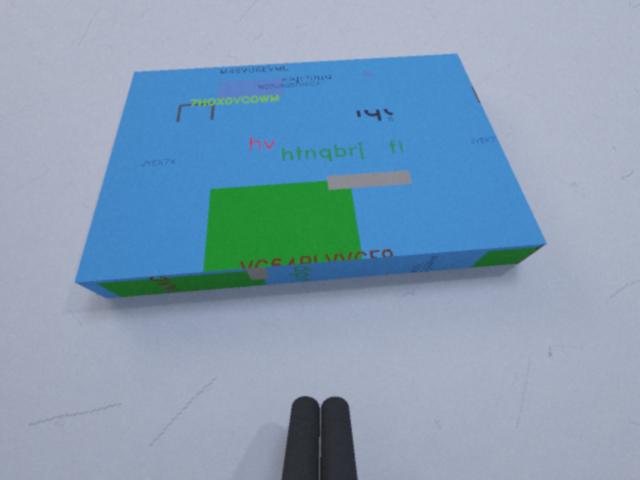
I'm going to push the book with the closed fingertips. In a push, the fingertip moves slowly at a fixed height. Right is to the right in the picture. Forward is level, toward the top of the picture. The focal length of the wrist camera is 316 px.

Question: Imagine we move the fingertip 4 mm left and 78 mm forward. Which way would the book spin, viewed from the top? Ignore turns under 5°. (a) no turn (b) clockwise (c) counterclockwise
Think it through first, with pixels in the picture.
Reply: The push goes from (320, 415) to (310, 208).
In the picture, it goes mostly up.
The center of mass is at (307, 158). Projected to the push's height, it's at (307, 150).
The push's line passes through the center of mass.
Pushing up, through the center of mass, slides it with almost no turn.
Answer: a
